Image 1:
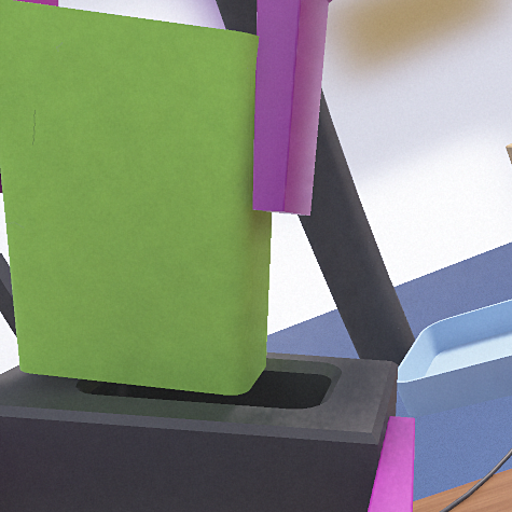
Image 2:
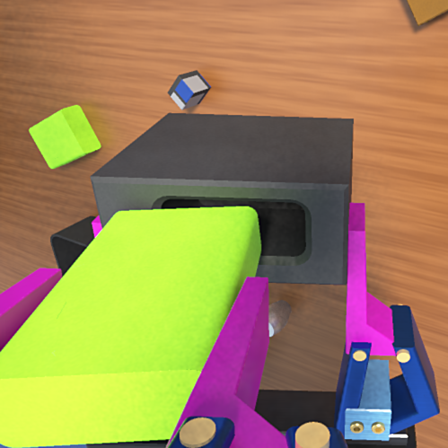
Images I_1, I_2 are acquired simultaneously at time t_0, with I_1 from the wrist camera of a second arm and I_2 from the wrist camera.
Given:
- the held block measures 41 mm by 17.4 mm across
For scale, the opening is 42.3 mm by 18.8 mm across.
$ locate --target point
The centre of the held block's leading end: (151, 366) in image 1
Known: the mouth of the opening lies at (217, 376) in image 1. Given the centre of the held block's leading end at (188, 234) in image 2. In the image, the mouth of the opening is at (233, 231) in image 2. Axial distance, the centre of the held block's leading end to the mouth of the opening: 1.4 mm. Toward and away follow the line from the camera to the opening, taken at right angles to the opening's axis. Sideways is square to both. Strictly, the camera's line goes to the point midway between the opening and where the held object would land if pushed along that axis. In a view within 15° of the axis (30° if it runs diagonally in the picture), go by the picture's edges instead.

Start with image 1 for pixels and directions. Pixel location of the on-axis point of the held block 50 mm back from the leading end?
(144, 88)

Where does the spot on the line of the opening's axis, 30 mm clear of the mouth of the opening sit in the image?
(208, 221)

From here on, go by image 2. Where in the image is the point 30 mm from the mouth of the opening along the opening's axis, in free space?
(201, 297)

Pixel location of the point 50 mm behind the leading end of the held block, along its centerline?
(121, 368)

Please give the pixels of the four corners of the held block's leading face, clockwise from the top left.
(110, 211), (256, 205), (262, 256), (124, 262)

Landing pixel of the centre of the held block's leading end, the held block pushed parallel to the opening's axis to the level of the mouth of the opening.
(190, 232)

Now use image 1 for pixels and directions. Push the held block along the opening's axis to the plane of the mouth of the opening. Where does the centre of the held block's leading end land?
(151, 372)

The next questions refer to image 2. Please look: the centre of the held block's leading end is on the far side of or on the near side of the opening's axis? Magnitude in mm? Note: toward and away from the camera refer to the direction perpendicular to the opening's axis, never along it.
Far side, 7 mm

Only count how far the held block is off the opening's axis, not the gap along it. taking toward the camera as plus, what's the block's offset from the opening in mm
-7 mm

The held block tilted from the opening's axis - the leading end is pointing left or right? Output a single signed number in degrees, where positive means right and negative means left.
-3

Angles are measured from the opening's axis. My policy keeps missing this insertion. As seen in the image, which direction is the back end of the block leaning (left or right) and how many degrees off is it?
Right, 3 degrees

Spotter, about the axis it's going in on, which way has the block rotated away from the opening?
Counterclockwise

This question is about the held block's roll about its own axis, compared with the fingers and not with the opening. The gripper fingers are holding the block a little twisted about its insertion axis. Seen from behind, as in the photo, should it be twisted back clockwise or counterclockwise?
Clockwise

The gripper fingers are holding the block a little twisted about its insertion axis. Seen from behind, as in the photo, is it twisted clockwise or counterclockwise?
Counterclockwise
